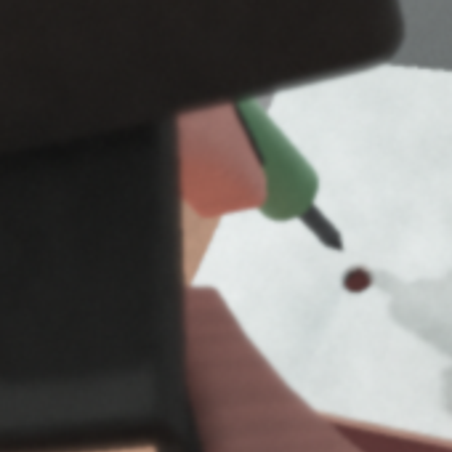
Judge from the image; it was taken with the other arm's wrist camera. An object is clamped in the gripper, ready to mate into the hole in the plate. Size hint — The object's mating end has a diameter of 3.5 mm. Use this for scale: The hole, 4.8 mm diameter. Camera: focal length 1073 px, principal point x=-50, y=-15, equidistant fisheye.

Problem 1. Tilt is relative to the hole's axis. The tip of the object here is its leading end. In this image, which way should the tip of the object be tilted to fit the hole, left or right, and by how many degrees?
Left, 16 degrees
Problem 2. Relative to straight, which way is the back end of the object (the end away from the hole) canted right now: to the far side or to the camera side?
Camera side
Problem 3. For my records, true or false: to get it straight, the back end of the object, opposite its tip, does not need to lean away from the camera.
False
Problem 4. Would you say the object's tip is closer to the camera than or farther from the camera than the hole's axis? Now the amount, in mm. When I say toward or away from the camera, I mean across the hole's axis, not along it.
farther, 2.7 mm
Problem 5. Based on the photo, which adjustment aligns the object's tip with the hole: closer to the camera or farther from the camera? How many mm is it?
closer, 2.7 mm
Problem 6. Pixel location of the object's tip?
x=342, y=250
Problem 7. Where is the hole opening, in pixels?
x=357, y=278
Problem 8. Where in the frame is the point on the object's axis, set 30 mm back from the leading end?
x=269, y=171
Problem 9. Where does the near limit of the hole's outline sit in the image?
x=359, y=290
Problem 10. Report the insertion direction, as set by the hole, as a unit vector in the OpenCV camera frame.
[0.37, 0.74, 0.56]
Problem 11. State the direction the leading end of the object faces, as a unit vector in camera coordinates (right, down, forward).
[0.62, 0.56, 0.55]
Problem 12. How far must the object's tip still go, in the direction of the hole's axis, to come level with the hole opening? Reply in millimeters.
5.2 mm
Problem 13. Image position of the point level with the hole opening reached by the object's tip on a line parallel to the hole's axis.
x=345, y=267
